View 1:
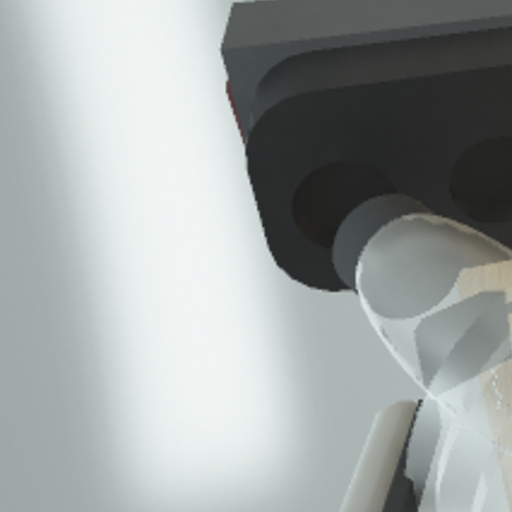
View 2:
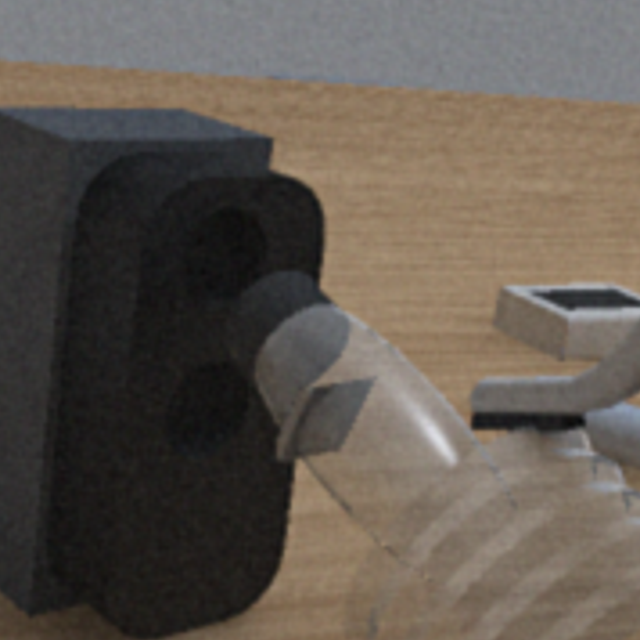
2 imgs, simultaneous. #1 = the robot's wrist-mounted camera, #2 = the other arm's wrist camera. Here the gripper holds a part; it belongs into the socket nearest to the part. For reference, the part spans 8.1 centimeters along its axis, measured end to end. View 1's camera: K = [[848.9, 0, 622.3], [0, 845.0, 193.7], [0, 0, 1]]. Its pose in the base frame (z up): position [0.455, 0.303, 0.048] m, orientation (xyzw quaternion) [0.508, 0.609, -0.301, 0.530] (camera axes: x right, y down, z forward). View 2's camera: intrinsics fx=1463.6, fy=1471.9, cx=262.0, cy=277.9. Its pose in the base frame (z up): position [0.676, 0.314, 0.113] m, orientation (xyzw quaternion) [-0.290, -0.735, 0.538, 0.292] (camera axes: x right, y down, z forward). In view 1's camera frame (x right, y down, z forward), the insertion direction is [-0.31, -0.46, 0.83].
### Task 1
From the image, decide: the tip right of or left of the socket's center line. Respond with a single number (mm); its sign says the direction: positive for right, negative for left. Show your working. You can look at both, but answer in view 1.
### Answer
Tip at (382, 242), socket at (346, 207)
Gap along the axis ≈ 12.9 mm
Pushed straight in, it lands at (377, 204)
Its miss has a component of 30.8 px right
Scale that way ≈ 6.13 px/mm
Offset = 30.8 / 6.13 = 5.0 mm
Answer: 5.0

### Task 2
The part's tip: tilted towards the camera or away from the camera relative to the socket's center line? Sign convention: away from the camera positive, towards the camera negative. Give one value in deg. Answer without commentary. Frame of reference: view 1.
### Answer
3

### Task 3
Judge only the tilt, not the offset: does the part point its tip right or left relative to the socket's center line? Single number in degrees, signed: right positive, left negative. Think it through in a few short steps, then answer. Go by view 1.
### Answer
Tip at (382, 242)
30 mm back along its center line: (481, 328)
If it were straight, that would be at (400, 359)
The difference has a component of 85.0 px right
At about 7.77 px/mm, that's 85.0 / 7.77 = 10.9 mm
Its tail end leans asin(10.9 / 30) = 21° that way, so its tip points left
Answer: -21
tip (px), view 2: (268, 311)
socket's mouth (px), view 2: (225, 259)
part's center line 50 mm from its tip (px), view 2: (466, 536)
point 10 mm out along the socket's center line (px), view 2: (262, 275)
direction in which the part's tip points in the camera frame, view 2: [-0.54, -0.60, 0.59]
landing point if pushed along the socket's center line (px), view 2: (219, 289)
